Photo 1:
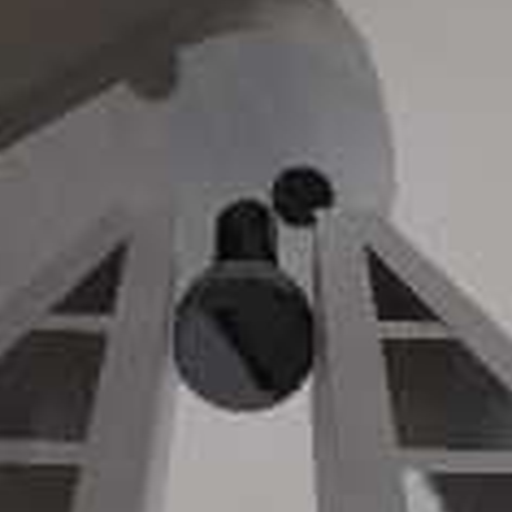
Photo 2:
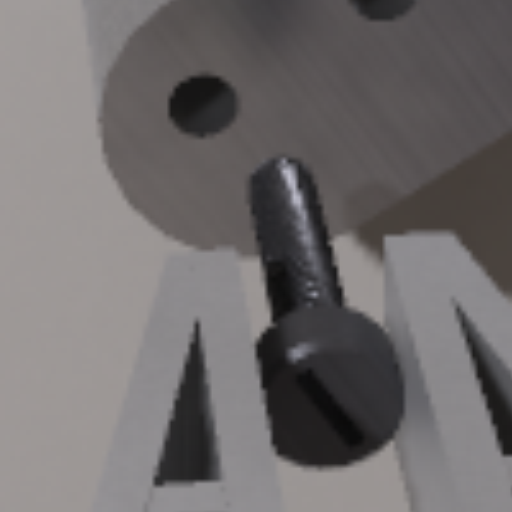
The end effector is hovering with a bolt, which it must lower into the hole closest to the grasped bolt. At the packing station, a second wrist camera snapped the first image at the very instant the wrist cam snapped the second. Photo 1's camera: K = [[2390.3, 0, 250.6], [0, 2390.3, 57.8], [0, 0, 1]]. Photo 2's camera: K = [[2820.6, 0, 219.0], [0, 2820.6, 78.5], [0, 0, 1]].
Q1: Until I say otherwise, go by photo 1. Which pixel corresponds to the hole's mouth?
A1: [301, 197]
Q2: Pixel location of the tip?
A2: [246, 228]
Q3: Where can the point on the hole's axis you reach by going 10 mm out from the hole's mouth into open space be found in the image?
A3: [301, 224]
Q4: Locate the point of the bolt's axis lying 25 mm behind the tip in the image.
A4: [244, 326]
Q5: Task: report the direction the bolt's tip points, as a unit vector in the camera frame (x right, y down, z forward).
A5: [0.00, -0.20, 0.98]
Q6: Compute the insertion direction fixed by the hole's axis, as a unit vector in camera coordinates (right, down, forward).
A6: [0.02, -0.15, 0.99]
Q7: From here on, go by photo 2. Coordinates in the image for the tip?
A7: [281, 185]
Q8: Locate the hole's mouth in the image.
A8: [203, 106]
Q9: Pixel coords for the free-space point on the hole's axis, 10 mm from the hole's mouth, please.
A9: [216, 172]
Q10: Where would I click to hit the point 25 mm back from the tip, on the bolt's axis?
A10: [321, 370]
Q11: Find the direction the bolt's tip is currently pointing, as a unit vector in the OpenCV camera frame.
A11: [-0.08, -0.43, 0.90]
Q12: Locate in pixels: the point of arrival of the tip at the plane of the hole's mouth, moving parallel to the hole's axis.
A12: [260, 102]
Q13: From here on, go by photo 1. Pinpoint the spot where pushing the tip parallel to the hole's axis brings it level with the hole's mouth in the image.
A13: [250, 195]
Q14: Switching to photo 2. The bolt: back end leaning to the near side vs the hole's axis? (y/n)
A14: yes
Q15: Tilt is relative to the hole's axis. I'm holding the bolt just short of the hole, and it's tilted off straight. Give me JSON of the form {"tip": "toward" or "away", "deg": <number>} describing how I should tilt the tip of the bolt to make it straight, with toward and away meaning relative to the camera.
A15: {"tip": "toward", "deg": 3}
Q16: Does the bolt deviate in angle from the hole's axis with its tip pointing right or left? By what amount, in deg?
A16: right, 1°
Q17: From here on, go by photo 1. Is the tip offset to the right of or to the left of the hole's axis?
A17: left
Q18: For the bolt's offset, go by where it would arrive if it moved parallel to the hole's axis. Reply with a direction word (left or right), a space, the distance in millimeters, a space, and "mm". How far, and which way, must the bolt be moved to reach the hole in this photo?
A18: right 4.3 mm
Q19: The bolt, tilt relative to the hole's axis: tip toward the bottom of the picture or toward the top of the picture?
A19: up
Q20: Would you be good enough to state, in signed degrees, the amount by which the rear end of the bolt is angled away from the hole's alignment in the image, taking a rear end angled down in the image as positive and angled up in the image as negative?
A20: +2°
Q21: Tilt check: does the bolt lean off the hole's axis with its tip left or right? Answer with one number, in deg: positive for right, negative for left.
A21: -1
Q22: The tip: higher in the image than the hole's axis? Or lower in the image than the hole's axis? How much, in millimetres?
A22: higher, 0.2 mm
